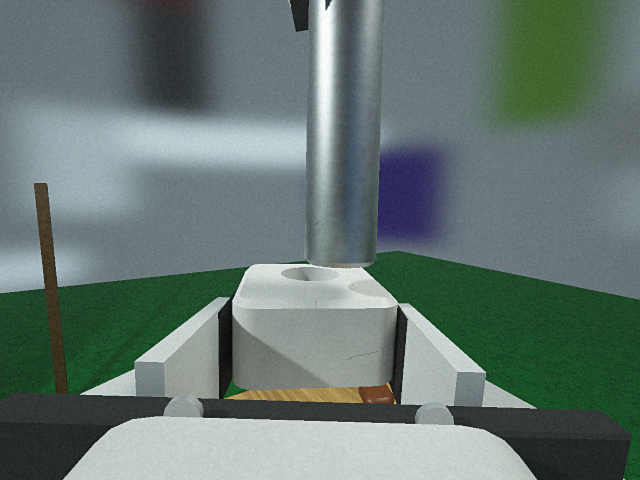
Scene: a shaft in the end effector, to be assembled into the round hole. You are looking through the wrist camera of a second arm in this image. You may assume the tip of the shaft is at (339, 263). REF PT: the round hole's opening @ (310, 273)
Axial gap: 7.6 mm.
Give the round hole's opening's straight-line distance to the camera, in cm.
10.5 cm
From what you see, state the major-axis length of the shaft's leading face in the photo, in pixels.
61
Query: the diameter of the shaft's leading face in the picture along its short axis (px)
9
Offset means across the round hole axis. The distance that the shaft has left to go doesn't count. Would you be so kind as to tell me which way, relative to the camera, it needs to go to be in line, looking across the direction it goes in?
Away from the camera
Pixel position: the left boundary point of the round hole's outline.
(281, 272)
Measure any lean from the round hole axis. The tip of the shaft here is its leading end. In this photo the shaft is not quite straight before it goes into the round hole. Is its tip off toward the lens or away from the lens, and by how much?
Toward the lens, 4°
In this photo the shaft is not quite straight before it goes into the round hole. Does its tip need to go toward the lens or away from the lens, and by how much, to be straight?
Away from the lens, 4°
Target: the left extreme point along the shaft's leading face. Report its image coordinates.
(309, 262)
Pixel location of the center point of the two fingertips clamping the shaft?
(343, 4)
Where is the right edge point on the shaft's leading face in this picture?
(370, 264)
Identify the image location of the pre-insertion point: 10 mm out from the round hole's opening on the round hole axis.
(311, 242)
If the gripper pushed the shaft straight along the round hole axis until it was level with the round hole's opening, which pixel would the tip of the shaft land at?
(338, 292)
